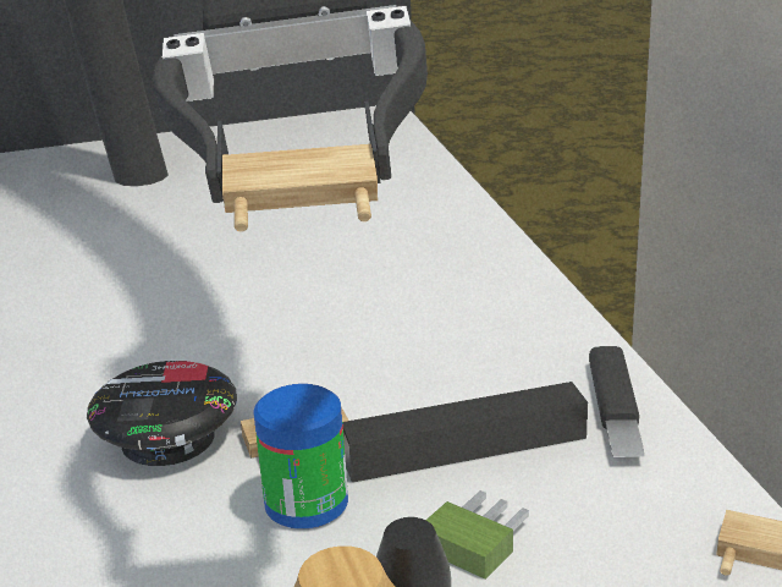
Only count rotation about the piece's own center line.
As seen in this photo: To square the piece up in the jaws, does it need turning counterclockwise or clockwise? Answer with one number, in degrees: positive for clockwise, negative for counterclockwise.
-4.0

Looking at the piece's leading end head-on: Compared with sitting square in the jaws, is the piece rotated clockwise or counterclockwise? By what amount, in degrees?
4.0 degrees clockwise
